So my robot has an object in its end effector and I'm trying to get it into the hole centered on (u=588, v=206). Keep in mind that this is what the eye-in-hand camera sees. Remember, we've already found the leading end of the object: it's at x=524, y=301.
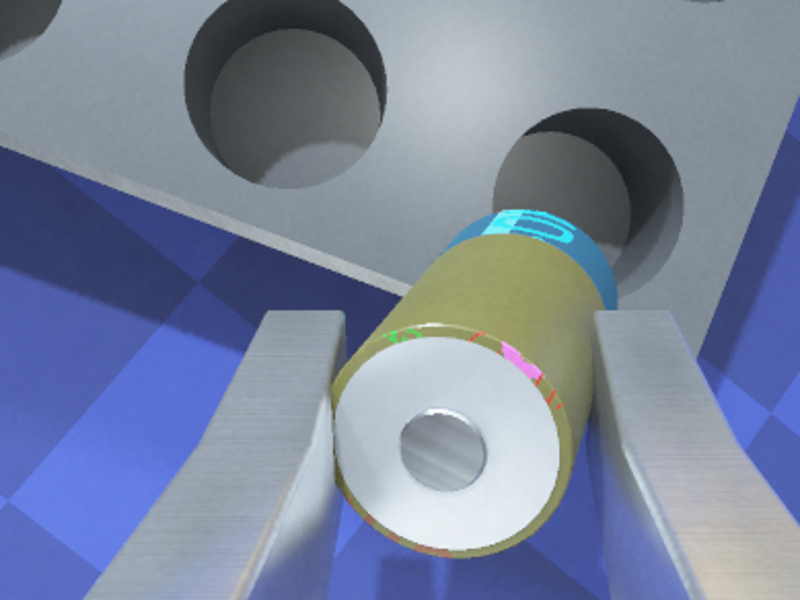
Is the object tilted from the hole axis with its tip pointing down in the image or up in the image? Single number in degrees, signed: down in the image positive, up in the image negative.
-15
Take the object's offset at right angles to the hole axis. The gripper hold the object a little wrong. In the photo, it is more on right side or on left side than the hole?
Left side
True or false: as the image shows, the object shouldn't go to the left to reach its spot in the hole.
True
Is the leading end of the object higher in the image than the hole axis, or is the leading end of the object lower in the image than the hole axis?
Lower
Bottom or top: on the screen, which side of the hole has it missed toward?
bottom
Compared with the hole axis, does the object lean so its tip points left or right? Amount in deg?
Right, 17°
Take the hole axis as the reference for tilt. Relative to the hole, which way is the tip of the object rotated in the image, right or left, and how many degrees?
Right, 17 degrees
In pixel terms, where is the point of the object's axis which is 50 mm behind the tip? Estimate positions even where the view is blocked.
x=444, y=447
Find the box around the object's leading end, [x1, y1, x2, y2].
[433, 209, 618, 387]
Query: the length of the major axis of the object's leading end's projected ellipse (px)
187 px
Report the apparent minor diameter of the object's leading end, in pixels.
176 px
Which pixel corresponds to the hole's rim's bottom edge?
x=587, y=303
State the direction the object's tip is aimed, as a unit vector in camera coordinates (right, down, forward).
[0.20, -0.36, 0.91]
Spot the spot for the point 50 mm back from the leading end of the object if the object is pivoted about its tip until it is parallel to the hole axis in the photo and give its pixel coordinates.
x=599, y=318
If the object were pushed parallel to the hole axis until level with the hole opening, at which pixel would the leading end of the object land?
x=512, y=298
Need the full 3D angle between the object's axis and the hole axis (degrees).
23°
